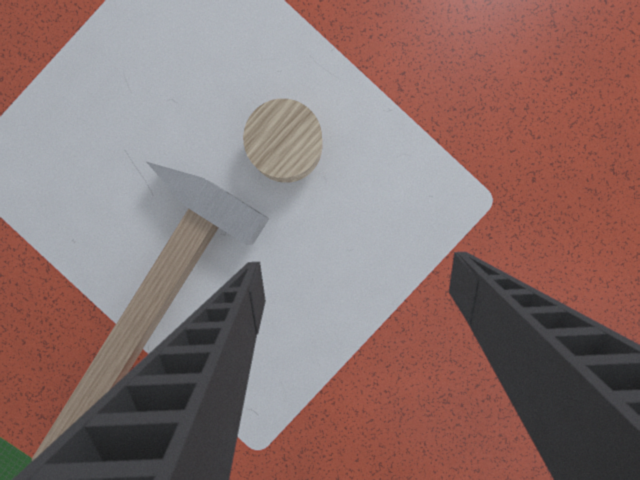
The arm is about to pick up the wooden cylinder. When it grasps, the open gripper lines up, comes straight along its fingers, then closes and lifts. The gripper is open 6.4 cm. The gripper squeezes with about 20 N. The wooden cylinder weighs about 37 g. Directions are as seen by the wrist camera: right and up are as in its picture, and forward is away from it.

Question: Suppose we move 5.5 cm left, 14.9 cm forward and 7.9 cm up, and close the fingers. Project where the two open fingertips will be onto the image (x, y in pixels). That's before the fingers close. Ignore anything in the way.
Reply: (225, 158) and (306, 153)

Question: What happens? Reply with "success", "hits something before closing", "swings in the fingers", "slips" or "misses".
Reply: hits something before closing

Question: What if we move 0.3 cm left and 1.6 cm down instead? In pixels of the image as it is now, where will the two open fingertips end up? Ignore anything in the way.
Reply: (254, 327) and (442, 319)

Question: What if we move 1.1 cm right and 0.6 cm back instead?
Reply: (294, 284) and (493, 274)

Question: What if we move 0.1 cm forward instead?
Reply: (263, 281) and (449, 272)

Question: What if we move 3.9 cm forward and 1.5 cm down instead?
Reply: (277, 303) and (417, 296)

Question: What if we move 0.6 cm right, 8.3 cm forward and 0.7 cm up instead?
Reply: (297, 252) and (405, 246)

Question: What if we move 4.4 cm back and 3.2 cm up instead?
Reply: (227, 154) and (533, 139)

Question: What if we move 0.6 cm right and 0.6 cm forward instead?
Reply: (282, 279) and (461, 271)
